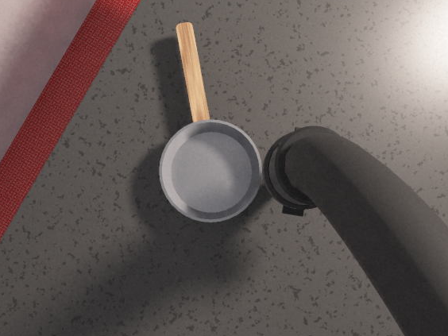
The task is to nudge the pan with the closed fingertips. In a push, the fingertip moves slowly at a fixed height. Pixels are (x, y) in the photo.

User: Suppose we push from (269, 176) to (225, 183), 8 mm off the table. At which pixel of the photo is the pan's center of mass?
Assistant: (209, 162)

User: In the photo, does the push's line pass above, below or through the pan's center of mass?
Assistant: Below it

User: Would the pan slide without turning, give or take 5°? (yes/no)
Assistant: no
